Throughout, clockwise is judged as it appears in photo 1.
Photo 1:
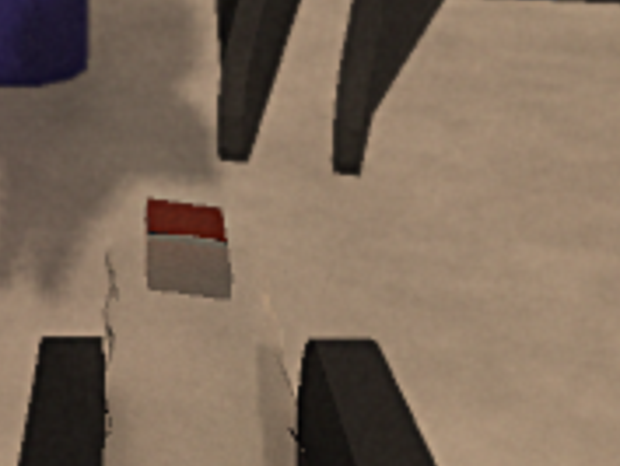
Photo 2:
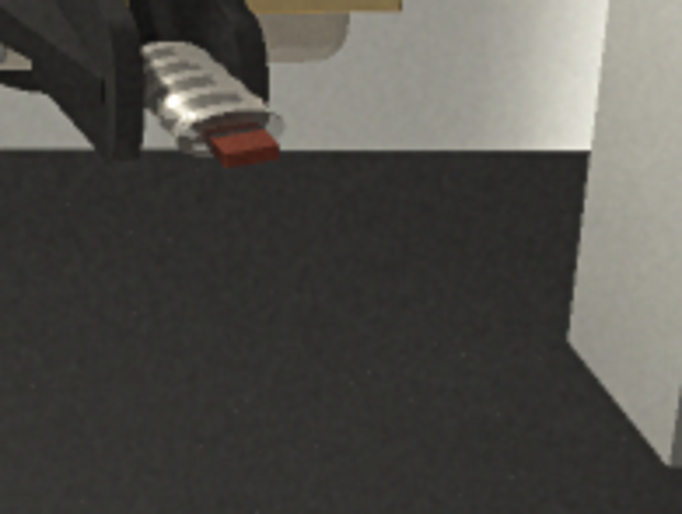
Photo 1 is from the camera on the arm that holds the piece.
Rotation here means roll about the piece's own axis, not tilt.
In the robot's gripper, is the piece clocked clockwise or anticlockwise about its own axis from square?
clockwise
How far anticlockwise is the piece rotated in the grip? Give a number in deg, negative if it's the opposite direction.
-7.8
